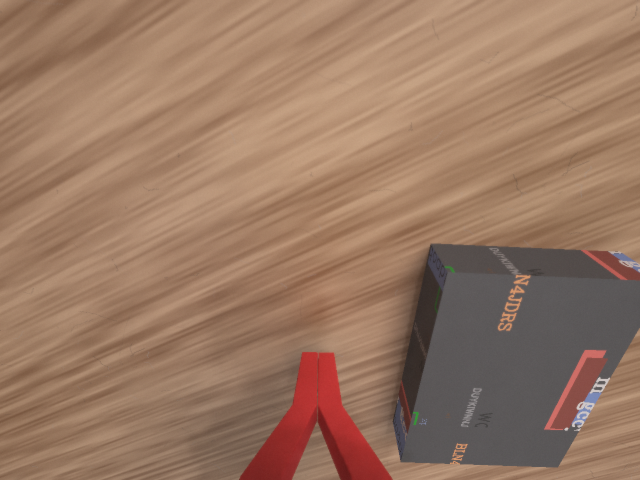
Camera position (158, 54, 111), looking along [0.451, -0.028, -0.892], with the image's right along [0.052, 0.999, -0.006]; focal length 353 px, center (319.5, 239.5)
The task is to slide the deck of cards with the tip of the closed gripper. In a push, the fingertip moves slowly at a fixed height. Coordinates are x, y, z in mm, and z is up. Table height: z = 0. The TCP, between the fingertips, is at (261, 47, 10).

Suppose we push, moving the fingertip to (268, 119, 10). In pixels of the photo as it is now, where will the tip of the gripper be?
(503, 368)

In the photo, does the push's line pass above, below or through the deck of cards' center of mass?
Through it

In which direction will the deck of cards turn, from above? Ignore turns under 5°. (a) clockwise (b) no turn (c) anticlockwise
b
